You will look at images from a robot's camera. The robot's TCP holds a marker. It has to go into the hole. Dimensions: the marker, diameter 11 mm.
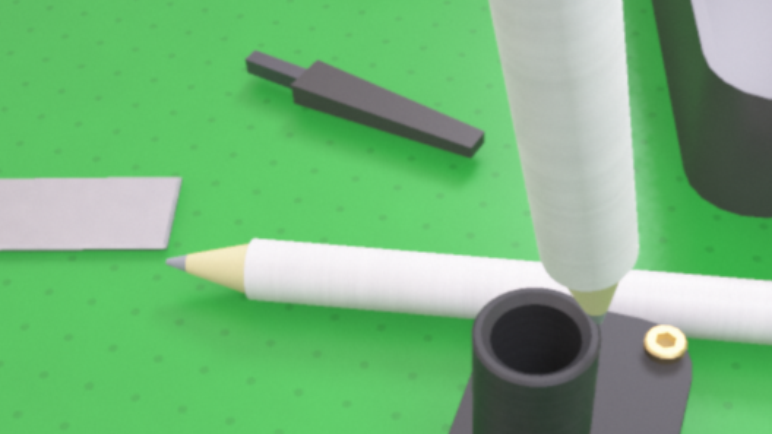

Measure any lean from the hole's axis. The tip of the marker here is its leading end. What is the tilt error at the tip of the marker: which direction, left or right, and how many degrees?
Right, 7°

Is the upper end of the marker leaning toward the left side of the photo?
Yes

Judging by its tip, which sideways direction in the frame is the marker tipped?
Right

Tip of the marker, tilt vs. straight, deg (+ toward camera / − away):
-11°

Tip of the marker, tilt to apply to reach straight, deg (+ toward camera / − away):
11°

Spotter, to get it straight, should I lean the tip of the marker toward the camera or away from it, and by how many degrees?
Toward the camera, 11°

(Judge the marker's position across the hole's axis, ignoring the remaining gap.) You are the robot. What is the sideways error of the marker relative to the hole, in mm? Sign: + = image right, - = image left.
+7 mm

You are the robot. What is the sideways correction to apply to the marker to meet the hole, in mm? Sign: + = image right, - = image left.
-7 mm
